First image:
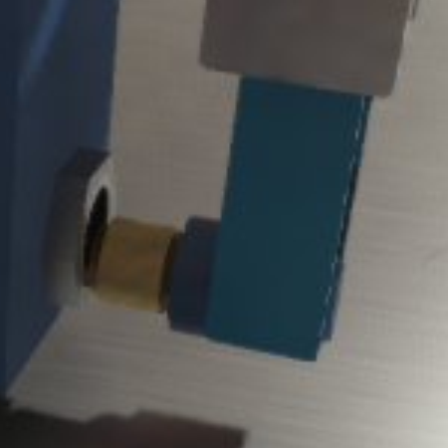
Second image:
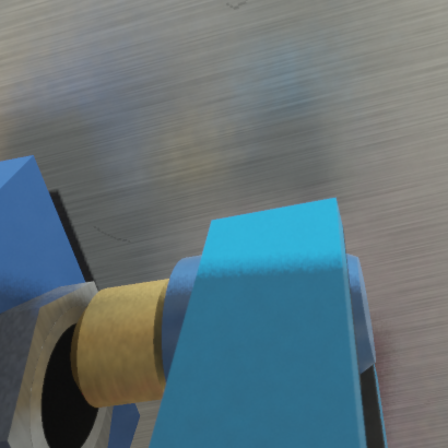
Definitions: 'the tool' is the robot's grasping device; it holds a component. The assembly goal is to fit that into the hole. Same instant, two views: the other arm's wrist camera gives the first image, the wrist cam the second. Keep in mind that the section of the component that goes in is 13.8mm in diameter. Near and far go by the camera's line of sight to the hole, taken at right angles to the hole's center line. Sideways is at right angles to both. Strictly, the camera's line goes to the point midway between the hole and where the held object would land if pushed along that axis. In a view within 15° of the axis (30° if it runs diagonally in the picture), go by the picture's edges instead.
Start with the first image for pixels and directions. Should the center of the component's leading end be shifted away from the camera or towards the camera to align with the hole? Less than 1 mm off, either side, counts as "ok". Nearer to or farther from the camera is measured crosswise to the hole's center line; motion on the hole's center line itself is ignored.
Towards

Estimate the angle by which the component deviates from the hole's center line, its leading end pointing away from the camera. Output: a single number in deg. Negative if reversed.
1

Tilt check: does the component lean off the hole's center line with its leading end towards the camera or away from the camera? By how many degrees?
Away, 1°
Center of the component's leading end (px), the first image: (96, 256)
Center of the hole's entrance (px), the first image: (96, 230)
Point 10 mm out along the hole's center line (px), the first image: (158, 241)
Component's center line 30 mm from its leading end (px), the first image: (285, 292)
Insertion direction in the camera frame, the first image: [-0.95, -0.18, 0.27]
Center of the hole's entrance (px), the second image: (74, 386)
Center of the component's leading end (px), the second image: (90, 346)
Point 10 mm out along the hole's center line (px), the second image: (149, 375)
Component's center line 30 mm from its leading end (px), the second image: (306, 315)
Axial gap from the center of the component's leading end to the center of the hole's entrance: 0 mm
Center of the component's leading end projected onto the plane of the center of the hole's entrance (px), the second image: (89, 347)
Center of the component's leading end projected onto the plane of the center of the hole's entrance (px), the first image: (95, 256)

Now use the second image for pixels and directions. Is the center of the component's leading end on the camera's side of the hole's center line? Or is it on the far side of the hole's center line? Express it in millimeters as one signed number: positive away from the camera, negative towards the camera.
3
